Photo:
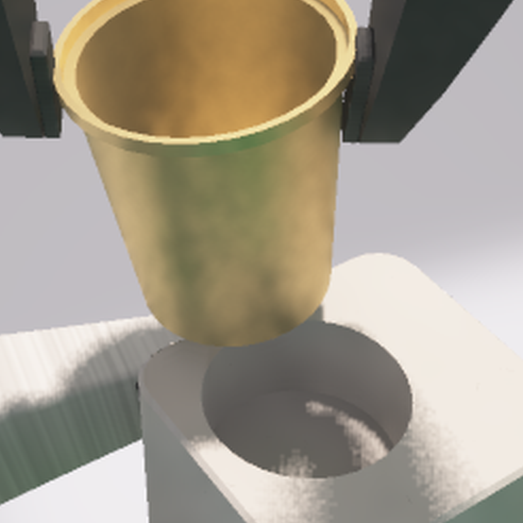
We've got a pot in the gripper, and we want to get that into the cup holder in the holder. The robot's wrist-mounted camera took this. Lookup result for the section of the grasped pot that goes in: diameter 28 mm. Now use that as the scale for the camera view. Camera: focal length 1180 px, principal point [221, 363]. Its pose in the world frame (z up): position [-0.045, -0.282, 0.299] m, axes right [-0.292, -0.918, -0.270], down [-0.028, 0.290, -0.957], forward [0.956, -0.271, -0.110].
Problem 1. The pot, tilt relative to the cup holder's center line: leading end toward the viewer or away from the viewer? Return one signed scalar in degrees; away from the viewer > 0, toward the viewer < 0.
3
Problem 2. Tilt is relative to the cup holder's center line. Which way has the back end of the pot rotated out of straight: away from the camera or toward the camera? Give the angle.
Toward the camera, 3°
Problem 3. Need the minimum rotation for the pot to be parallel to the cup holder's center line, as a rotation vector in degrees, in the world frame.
[5, 0, 5]
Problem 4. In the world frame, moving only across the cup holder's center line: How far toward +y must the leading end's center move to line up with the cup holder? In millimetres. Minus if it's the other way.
-2.1
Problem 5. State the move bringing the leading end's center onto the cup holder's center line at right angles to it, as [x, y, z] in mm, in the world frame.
[-14.6, -2.1, -13.7]
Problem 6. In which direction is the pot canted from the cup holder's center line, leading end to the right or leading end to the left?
right
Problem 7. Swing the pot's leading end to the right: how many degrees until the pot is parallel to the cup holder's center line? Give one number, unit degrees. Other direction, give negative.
-6
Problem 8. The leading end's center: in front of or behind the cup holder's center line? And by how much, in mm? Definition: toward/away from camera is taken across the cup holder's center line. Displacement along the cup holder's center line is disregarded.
behind, 16.9 mm
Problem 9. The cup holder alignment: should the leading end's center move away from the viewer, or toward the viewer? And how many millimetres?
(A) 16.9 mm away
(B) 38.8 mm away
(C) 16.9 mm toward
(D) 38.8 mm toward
C
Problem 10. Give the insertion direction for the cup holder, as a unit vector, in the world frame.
[0.68, 0.00, -0.73]
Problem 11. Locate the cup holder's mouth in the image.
[306, 394]
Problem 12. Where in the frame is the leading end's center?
[236, 275]
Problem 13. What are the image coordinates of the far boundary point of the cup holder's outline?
[308, 319]
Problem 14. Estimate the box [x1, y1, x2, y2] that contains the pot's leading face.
[143, 210, 330, 346]
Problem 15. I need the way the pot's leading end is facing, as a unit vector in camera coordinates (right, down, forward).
[0.11, 0.64, 0.76]
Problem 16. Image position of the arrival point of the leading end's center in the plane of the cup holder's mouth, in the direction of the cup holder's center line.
[235, 307]
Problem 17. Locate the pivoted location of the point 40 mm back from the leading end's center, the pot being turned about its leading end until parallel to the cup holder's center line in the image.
[240, 36]
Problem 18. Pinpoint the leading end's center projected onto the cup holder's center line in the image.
[309, 362]
